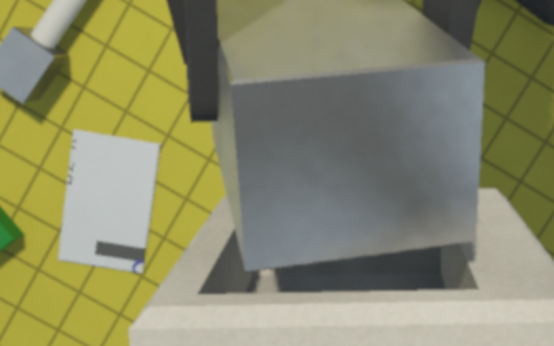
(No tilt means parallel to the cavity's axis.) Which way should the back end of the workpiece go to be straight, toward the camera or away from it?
Away from the camera, by 13°.
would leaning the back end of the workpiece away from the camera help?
yes
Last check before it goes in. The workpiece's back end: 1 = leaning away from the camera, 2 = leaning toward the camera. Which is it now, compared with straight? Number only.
2
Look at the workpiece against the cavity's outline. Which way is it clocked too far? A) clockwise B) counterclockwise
B
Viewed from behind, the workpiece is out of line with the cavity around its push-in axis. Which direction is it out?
Counterclockwise
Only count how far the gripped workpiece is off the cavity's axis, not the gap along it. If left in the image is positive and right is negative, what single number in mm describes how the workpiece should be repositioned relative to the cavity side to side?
-2.0 mm
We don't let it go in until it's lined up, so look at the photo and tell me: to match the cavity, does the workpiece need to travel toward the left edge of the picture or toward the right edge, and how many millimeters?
Toward the right edge, 2.0 mm
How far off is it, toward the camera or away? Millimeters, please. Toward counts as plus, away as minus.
+2.4 mm
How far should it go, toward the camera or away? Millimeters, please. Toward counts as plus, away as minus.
-2.4 mm
